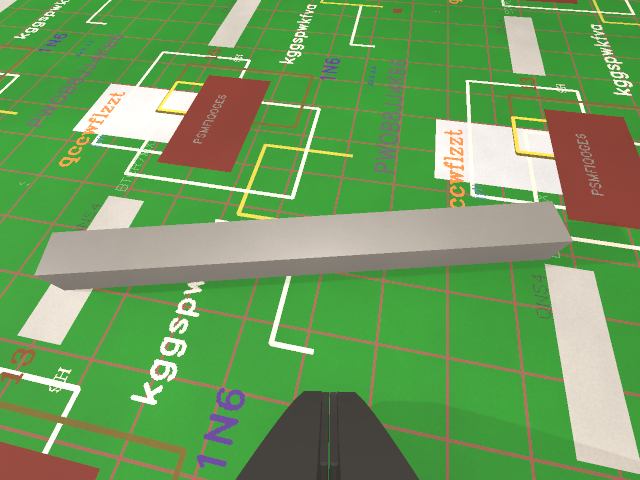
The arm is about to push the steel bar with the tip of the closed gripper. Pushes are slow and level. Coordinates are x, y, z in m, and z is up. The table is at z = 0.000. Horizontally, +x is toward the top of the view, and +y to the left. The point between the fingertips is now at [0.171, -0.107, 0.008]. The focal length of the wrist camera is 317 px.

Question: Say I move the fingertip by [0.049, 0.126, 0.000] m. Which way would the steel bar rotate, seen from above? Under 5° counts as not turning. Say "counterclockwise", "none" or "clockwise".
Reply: none

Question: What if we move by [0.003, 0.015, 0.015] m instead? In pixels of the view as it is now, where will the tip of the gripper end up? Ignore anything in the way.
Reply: [273, 385]

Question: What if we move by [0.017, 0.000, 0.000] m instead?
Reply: [328, 343]
